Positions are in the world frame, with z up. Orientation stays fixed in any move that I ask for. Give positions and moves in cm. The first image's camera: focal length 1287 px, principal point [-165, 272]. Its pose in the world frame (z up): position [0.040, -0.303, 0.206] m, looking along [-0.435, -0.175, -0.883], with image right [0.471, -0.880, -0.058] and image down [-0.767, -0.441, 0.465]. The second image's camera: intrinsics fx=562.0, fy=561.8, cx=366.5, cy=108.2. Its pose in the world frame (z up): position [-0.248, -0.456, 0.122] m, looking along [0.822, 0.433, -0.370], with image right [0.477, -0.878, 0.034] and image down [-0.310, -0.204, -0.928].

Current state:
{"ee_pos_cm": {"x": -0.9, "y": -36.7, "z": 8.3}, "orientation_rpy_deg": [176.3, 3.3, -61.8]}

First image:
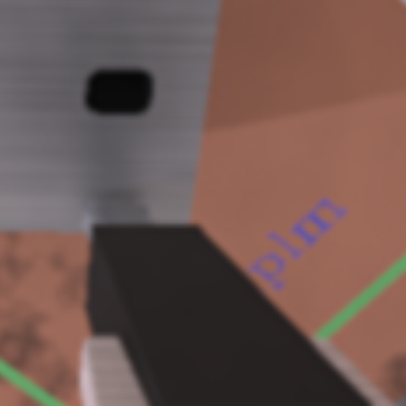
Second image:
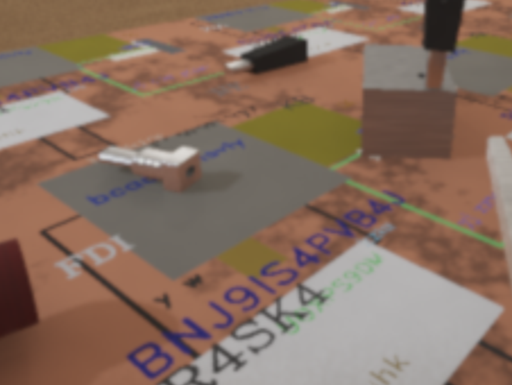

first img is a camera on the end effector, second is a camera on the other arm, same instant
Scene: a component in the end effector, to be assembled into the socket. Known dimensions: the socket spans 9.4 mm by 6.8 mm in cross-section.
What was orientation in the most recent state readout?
[176.3, 3.3, -61.8]
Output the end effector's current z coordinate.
8.3
